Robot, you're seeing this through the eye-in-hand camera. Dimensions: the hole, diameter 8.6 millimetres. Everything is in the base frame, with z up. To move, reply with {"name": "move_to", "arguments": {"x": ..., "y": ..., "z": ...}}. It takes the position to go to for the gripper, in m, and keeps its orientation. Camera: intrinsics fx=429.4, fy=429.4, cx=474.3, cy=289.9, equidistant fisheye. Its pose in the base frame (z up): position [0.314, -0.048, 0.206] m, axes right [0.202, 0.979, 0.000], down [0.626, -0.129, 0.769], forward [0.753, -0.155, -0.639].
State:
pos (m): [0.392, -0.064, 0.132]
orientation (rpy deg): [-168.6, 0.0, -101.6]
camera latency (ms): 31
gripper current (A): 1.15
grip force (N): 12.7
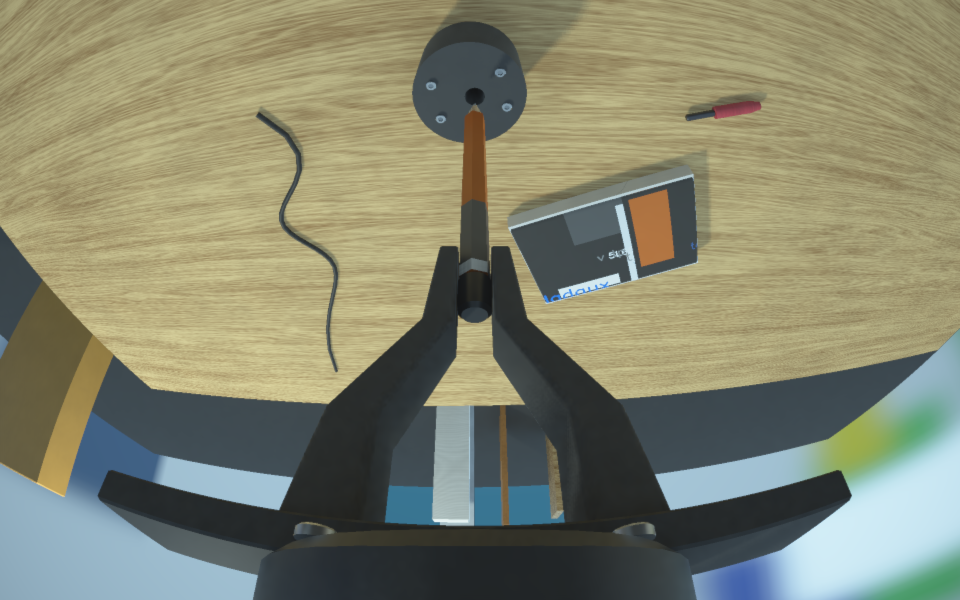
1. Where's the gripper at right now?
[0.392, -0.064, 0.132]
